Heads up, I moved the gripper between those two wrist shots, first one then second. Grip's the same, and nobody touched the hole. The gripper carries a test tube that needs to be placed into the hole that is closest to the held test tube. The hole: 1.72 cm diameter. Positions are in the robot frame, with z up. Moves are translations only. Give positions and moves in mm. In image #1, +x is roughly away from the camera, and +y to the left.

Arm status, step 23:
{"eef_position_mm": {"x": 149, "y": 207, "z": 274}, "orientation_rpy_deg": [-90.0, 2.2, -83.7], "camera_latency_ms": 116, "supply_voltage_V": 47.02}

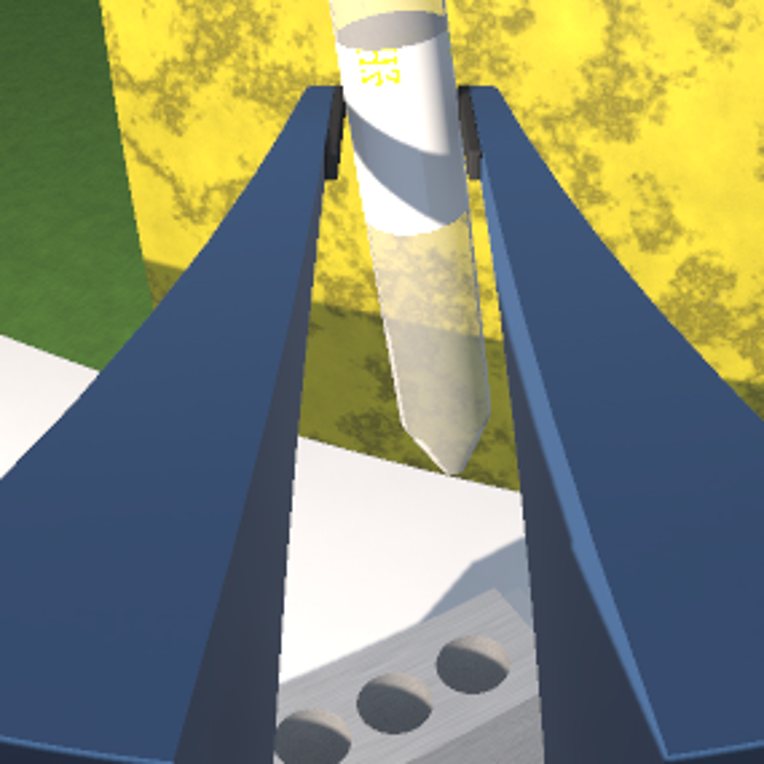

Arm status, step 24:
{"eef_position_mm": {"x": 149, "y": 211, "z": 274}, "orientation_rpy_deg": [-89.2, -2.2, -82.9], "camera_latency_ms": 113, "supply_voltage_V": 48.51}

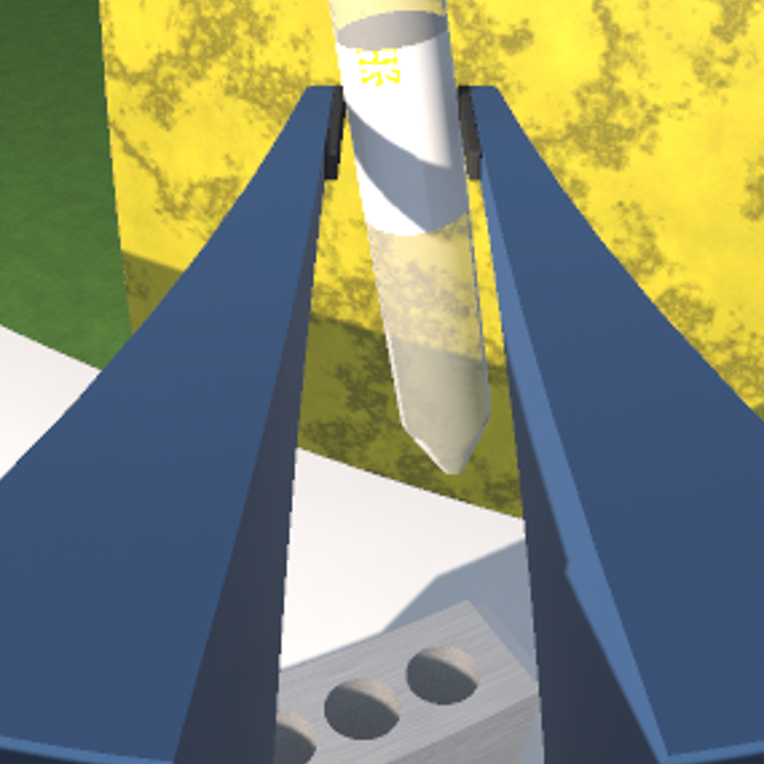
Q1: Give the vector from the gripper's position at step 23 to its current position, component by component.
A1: {"x": 0, "y": 4, "z": 0}
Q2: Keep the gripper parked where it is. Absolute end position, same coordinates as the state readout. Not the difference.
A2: {"x": 149, "y": 211, "z": 274}
